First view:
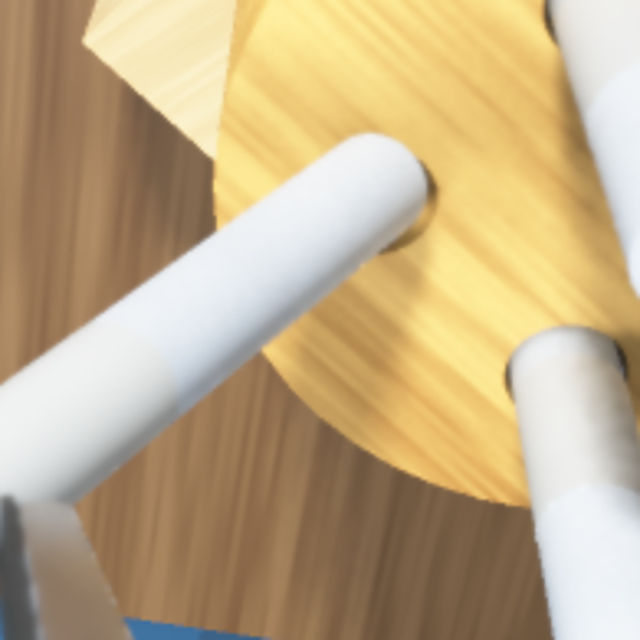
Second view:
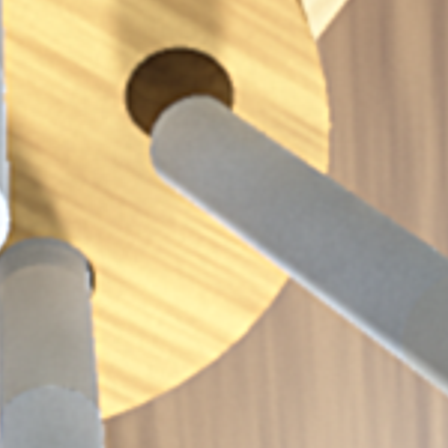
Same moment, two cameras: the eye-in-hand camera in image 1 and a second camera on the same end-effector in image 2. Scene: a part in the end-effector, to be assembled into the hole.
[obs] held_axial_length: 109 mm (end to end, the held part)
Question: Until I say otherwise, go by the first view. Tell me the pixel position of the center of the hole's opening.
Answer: (375, 201)

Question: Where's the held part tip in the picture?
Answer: (378, 182)

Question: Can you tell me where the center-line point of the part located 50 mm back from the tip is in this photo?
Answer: (146, 361)

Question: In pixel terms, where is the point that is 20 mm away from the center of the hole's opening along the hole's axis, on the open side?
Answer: (379, 279)

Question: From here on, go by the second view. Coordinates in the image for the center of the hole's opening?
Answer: (179, 96)

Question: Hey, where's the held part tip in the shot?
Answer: (188, 139)

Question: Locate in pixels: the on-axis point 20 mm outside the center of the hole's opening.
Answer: (193, 173)

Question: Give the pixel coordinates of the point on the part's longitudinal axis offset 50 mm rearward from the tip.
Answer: (422, 306)

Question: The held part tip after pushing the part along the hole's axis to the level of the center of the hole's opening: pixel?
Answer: (185, 124)

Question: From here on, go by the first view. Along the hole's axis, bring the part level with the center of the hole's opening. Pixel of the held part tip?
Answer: (377, 169)

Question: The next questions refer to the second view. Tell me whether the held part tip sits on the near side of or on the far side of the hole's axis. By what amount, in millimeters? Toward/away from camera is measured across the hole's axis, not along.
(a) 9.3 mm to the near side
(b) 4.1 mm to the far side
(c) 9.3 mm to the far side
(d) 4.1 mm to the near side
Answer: b

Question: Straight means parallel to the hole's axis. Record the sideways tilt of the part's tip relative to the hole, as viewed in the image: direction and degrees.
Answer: Left, 26.3°

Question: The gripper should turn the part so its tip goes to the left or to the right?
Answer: So the tip goes to the right.
